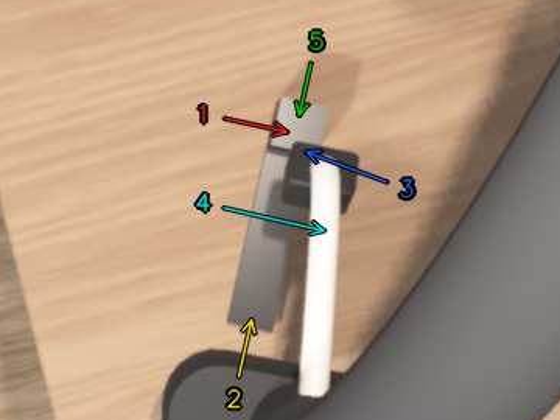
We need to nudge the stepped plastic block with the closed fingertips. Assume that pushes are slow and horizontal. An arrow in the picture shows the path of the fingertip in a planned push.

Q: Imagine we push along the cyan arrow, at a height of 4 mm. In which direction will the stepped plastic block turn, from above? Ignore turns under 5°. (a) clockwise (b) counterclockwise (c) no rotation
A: b
